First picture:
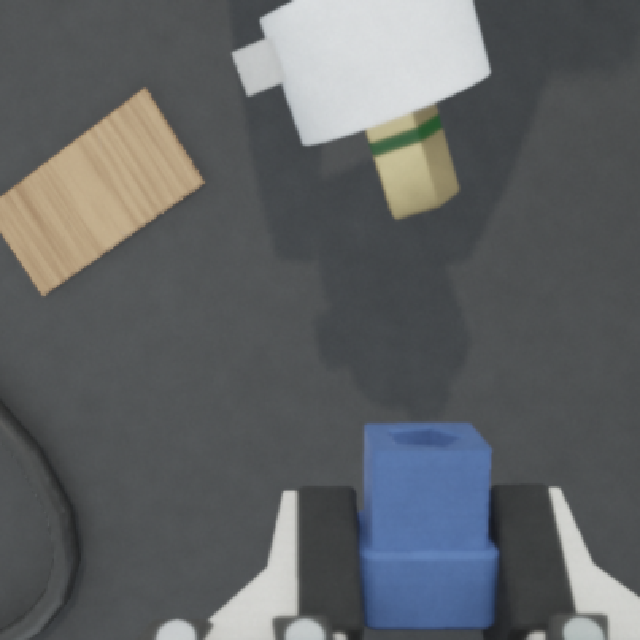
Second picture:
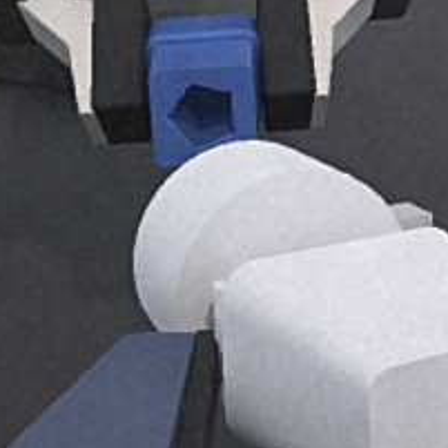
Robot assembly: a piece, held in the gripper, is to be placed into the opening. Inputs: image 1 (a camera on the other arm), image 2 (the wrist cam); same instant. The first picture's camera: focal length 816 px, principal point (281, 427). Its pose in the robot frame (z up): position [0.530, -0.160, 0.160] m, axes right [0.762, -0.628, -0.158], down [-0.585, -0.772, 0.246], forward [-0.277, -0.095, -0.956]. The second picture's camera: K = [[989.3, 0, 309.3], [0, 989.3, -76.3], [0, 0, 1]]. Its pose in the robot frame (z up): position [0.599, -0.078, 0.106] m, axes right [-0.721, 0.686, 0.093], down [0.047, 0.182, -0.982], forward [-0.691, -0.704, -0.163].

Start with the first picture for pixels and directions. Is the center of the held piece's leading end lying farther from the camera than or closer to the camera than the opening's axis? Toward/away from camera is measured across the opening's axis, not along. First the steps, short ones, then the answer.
The first picture: tip at (422, 205), opening at (424, 436)
The second picture: tip at (207, 219), opening at (203, 116)
Let g be the gap along the axis, d the offset away from the first picture's camera, and s the offset to the right in the first picture
s ≈ -1.0 mm
In the first picture it looks 28.7 mm out along the axis: 0.97 g + 0.26 d = 28.7
In the second picture it looks 11.4 mm out along the axis: 0.35 g + 0.94 d - 0.04 s = 11.4
Solving: g = 29.3 mm, d = 1.2 mm
Final answer: Farther

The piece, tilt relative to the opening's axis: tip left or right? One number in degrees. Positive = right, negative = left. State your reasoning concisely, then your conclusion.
Tip at (422, 205)
20 mm back along its center line: (372, 38)
If it were straight, that would be at (427, 29)
The difference has a component of 53.1 px left
At about 8.71 px/mm, that's 53.1 / 8.71 = 6.1 mm
Its rear end leans asin(6.1 / 20) = 18° that way, so its tip points right
Final answer: +18

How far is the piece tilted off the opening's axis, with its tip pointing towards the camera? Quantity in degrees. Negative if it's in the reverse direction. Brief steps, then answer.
If it were straight, the piece would be seen about 91° from end-on
It's seen about 78° from end-on
Its rear end leans 91 - 78 = 13° closer to the camera, so its tip points farther from the camera
Final answer: -13
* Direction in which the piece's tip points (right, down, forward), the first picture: [0.35, 0.85, 0.38]
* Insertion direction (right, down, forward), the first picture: [0.02, 0.97, 0.25]
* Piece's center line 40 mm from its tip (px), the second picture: (369, 348)
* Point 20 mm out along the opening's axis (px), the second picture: (200, 175)
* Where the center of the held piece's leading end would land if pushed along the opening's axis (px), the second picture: (209, 124)
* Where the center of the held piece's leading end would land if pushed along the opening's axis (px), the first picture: (416, 433)

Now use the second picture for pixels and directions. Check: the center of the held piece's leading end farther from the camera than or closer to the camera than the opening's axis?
Farther

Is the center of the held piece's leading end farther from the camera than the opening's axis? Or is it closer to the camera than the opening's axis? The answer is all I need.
Farther
